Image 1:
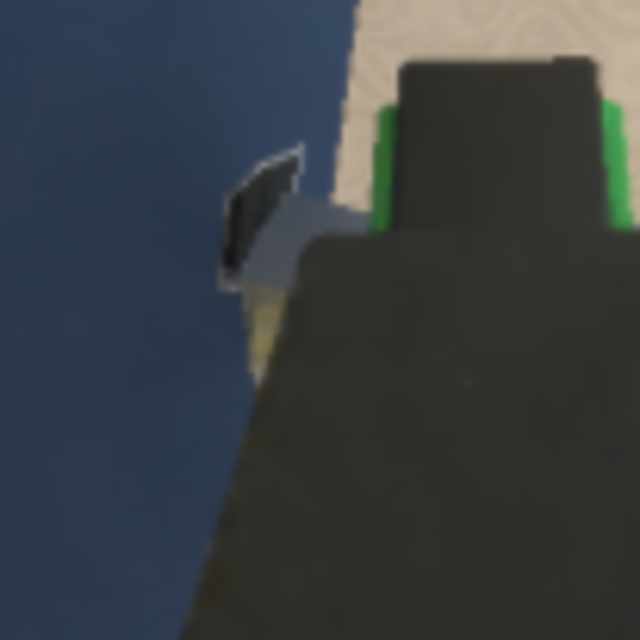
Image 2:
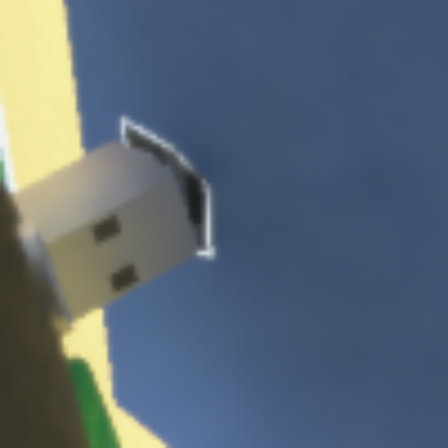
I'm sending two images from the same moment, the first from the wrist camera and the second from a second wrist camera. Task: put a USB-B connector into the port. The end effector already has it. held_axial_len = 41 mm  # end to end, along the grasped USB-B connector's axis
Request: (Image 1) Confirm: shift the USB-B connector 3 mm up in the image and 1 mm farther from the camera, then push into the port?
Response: Not yet. Tilt the USB-B connector's tail end 6° down in the image and 6° closer to the camera, pivoting on its leading end. Twist it 21° clockwise, as seen from its tail end. Then make that move, and push it straight in.
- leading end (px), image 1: (266, 272)
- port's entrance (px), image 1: (259, 225)
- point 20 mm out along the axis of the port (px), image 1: (526, 328)
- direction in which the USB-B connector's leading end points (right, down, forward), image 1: [-0.94, -0.25, 0.24]
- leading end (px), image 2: (161, 201)
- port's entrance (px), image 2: (167, 194)
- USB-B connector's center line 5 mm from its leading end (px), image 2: (97, 236)
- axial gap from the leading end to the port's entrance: 2 mm
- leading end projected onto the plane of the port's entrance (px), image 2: (187, 185)
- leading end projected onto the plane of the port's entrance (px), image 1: (237, 261)
